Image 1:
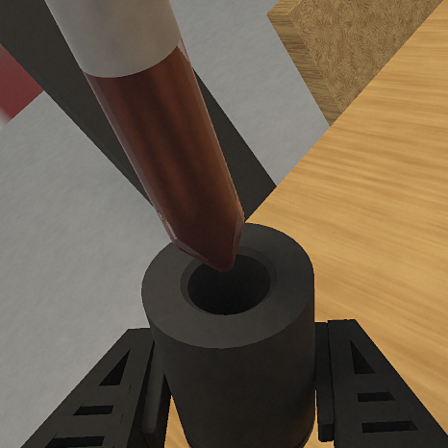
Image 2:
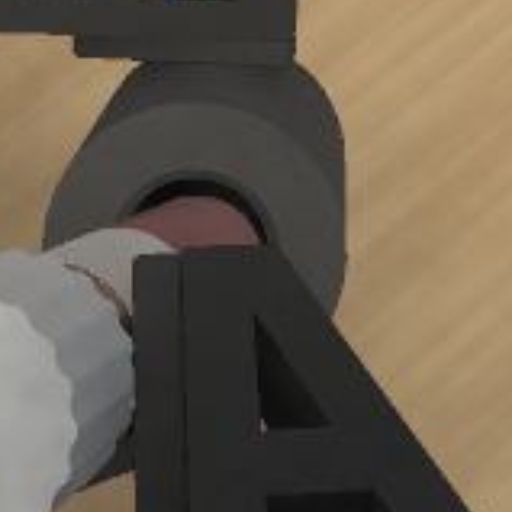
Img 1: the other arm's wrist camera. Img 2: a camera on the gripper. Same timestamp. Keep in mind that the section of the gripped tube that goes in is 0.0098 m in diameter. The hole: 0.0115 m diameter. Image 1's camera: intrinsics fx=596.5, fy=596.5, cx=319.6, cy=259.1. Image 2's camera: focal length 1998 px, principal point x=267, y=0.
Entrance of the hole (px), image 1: x=228, y=278
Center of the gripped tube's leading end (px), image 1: x=224, y=265
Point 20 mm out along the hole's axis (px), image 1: x=209, y=158
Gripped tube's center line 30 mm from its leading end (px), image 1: x=145, y=84
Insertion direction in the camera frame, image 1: [0.00, 0.71, 0.71]
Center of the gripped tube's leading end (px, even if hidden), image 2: x=217, y=250
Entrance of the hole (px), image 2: x=194, y=253
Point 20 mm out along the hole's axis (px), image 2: x=172, y=330
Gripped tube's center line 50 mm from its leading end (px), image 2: x=53, y=351
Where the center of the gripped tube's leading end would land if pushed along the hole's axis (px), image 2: x=217, y=247
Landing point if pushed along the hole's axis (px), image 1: x=225, y=269
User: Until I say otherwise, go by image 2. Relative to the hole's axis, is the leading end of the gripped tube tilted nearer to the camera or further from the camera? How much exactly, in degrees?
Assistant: Further, 7°
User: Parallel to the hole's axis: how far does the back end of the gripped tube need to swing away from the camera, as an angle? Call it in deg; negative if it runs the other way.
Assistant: +7
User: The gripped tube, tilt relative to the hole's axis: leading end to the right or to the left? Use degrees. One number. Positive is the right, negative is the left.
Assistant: +8
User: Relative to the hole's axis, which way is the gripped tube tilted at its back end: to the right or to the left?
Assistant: Left
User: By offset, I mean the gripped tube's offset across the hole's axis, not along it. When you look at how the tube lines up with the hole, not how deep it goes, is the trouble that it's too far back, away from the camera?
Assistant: No
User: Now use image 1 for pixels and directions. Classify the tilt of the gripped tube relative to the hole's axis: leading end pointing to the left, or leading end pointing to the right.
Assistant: Right
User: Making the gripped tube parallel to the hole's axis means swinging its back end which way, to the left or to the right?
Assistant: Right
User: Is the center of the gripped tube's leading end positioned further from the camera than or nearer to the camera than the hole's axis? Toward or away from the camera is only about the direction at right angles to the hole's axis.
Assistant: Further
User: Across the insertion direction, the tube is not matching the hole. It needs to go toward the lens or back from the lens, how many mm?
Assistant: Toward the lens, 1.9 mm.
